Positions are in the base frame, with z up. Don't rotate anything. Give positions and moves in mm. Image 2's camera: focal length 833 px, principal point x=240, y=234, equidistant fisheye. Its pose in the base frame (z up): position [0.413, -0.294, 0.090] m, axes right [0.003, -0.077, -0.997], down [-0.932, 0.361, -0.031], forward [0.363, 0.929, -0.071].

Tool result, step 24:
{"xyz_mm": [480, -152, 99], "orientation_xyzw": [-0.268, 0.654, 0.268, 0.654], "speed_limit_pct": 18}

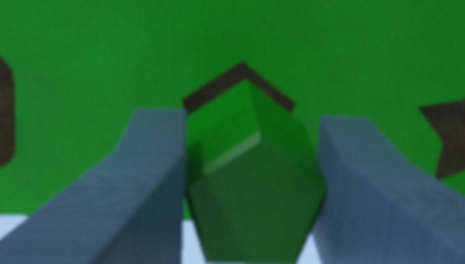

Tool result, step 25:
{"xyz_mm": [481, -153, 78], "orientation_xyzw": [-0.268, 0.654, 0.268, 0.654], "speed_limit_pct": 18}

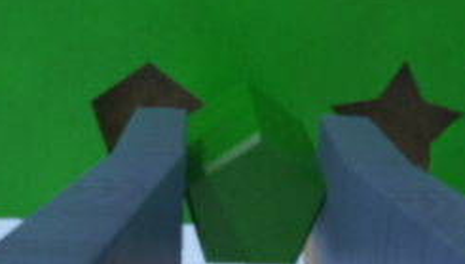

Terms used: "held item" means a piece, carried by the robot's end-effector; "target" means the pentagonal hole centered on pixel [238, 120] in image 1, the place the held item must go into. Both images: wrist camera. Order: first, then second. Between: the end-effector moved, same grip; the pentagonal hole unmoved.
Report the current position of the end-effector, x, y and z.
[481, -153, 78]
